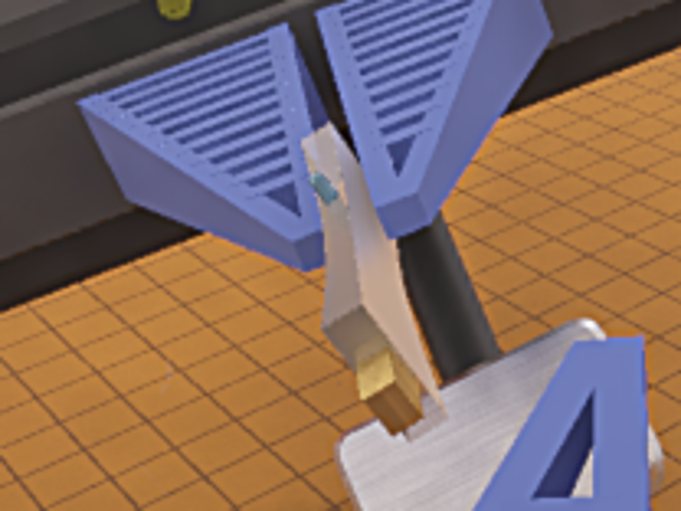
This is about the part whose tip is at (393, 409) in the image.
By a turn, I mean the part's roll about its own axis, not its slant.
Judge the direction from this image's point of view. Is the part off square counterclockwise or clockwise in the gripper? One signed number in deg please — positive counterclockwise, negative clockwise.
12
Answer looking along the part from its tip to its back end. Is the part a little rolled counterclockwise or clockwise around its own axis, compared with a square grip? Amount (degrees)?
counterclockwise, 12 degrees
